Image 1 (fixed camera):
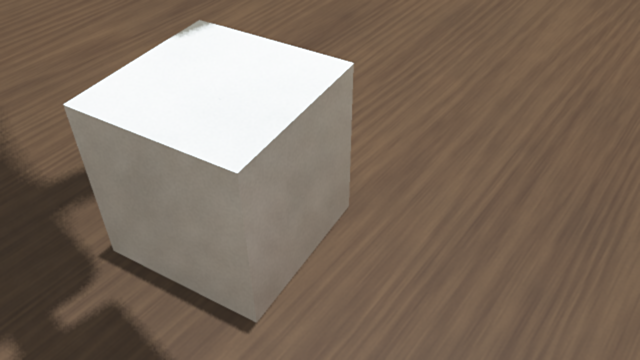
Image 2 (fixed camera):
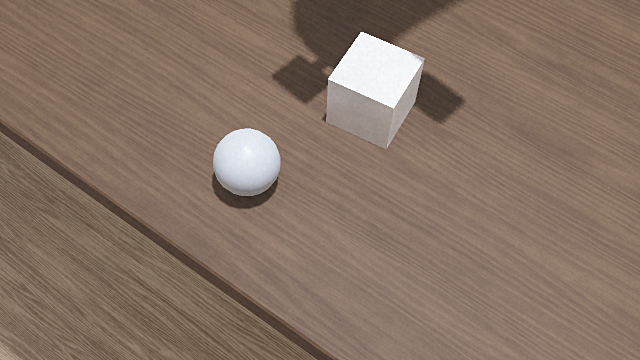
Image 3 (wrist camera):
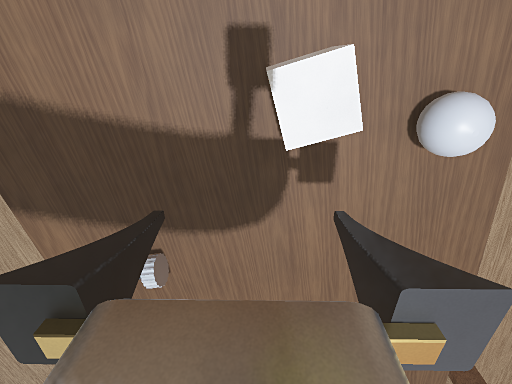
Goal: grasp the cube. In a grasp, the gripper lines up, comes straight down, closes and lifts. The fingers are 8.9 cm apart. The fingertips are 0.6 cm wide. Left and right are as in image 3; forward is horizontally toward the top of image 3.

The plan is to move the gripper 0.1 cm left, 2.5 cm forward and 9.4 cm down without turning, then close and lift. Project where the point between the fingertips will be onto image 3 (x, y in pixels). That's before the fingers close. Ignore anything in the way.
[252, 124]

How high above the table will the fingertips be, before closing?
3.7 cm

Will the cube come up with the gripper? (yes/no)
no

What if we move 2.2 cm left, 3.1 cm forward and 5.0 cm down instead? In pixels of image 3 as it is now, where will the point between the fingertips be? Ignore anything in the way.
[217, 131]

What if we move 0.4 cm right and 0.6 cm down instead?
[256, 209]
